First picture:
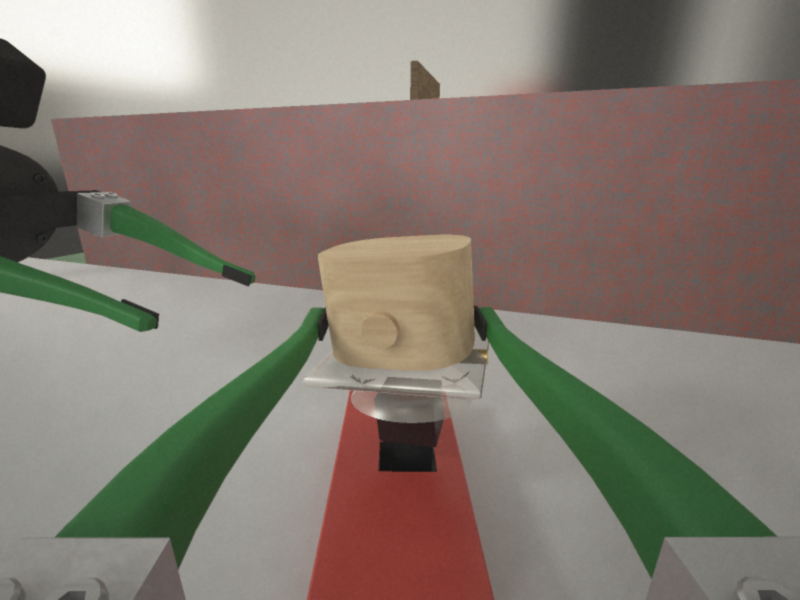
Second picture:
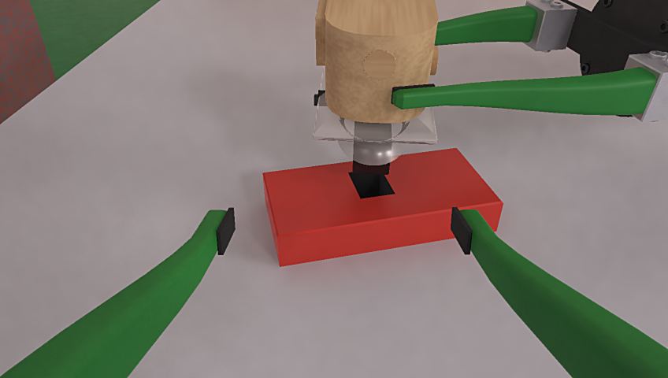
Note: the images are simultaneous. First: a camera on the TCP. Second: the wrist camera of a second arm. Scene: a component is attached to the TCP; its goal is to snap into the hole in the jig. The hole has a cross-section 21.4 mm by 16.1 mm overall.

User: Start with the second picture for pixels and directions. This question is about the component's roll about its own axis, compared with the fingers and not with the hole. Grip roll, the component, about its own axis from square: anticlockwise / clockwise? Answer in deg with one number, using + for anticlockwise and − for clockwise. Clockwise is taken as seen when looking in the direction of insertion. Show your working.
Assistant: Across its tip, its midline runs from (353, 159) to (387, 160)
Square in the fingers, that would run from (354, 162) to (386, 157)
So it's rolled about 17° clockwise
Final answer: -17
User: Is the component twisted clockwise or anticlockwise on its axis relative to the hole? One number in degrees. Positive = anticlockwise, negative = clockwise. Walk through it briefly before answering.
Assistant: Across its tip, its midline runs from (353, 159) to (387, 160)
Matched to the hole, that would run from (354, 162) to (386, 157)
So it's rolled about 17° clockwise
Final answer: -17
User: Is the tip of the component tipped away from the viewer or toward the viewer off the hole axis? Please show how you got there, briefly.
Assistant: If it were straight, the component would be seen about 58° from end-on
It's seen about 52° from end-on
Its rear end leans 58 - 52 = 6° toward the viewer, so its tip points away from the viewer
Final answer: away
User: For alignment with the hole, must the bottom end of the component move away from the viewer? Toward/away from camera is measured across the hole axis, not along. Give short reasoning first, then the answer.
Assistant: The second picture: tip at (370, 159), hole at (371, 182)
The first picture: tip at (412, 430), hole at (407, 456)
Let g be the gap along the axis, d the offset away from the second picture's camera, and s the offset to the right in the second picture
s ≈ -0.7 mm
In the second picture it looks 10.4 mm out along the axis: 0.82 g + 0.57 d = 10.4
In the first picture it looks 2.0 mm across the axis (right is positive): 0.96 d - 0.27 s = 2.0
Solving: g = 11.4 mm, d = 1.9 mm
Final answer: no
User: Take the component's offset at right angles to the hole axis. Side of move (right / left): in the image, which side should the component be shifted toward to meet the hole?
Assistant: Right
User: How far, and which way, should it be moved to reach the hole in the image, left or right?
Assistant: 0.7 mm right
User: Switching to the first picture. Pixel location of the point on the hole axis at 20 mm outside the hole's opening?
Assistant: (408, 411)
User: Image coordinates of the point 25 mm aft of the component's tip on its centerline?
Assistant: (406, 370)
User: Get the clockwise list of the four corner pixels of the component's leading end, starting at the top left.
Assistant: (393, 416), (442, 421), (435, 447), (381, 441)
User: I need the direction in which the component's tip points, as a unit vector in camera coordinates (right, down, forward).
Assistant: [0.10, 0.95, 0.28]
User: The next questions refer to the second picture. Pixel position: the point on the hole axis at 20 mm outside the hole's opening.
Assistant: (373, 145)
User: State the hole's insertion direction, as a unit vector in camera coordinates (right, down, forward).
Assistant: [0.00, 0.81, 0.59]
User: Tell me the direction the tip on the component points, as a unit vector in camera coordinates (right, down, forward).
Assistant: [0.00, 0.74, 0.67]
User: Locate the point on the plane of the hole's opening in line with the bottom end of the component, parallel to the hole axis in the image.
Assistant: (369, 180)
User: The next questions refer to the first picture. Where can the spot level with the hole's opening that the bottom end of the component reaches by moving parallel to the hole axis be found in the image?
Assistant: (412, 455)
